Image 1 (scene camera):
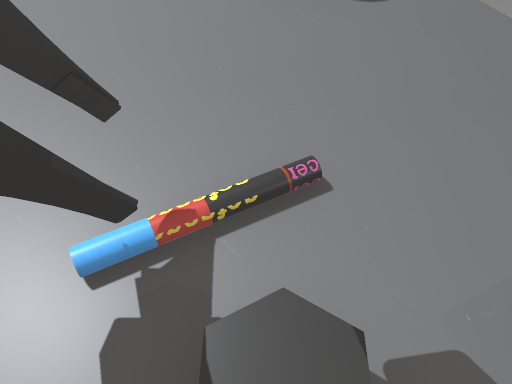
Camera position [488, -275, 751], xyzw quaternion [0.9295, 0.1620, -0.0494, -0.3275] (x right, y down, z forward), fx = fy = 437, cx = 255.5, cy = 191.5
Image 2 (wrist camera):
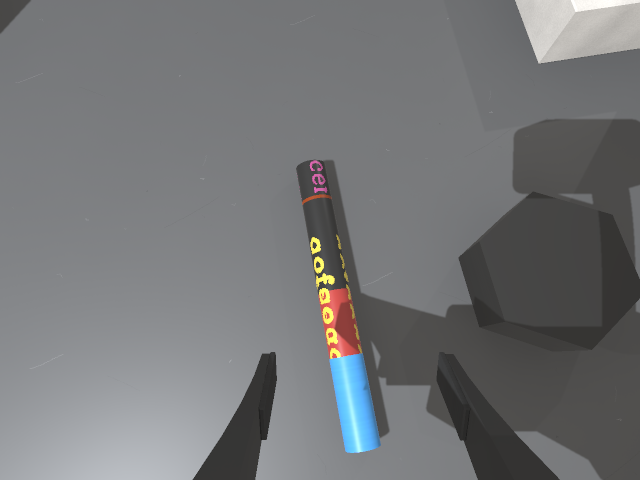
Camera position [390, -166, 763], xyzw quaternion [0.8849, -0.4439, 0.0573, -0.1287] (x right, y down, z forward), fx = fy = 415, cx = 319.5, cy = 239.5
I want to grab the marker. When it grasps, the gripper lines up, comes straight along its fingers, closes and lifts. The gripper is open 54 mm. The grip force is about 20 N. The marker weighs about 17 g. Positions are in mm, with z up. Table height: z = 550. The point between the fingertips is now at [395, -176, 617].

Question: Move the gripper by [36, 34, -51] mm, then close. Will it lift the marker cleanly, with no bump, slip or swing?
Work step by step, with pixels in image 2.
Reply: Open fingertips: [279, 258] and [390, 258]
Their height above the table: 16 mm
Way in: clear.
The fingers overlap it by 4 mm from their tips.
They meet a corner or a slope.
That's too steep for friction to hold.
Answer: No.
